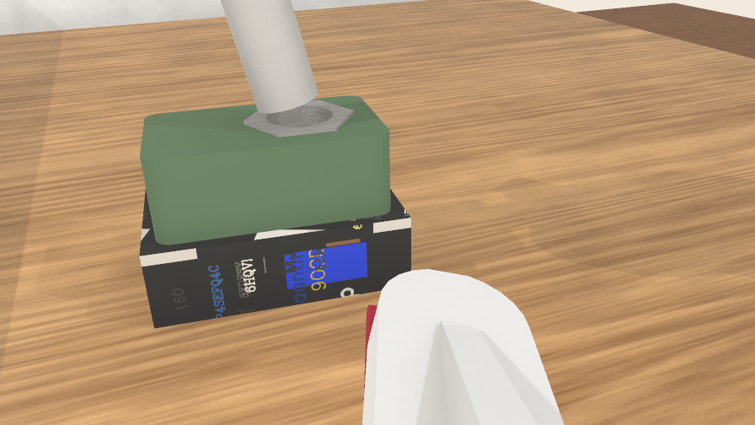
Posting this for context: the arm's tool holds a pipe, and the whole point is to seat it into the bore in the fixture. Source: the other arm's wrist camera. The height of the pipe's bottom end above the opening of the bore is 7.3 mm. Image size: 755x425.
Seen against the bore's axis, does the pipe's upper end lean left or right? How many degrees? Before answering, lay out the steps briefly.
Tip at (288, 100)
30 mm back along its center line: (262, 18)
If it were straight, that would be at (281, 16)
The difference has a component of 19.2 px left
At about 2.94 px/mm, that's 19.2 / 2.94 = 6.5 mm
Its upper end leans asin(6.5 / 30) = 13° that way, so its tip points right
Answer: left, 13°
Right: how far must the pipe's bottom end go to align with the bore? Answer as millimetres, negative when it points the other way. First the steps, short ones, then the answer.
Tip at (288, 100), bore at (299, 115)
Gap along the axis ≈ 7.3 mm
Pushed straight in, it lands at (289, 120)
Its miss has a component of 10.2 px left
Scale that way ≈ 2.71 px/mm
Offset = 10.2 / 2.71 = 3.8 mm
Answer: +3.8
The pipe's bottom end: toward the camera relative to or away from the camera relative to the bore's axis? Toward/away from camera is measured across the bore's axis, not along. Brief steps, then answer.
Tip at (288, 100), bore at (299, 115)
Gap along the axis ≈ 7.3 mm
Pushed straight in, it lands at (289, 120)
Its miss has a component of 3.9 px toward the camera
Scale that way ≈ 0.84 px/mm
Offset = 3.9 / 0.84 = 4.6 mm
Answer: toward
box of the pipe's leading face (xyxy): [257, 89, 318, 113]
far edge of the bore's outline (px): (298, 105)
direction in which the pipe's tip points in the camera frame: [0.23, 0.86, 0.45]
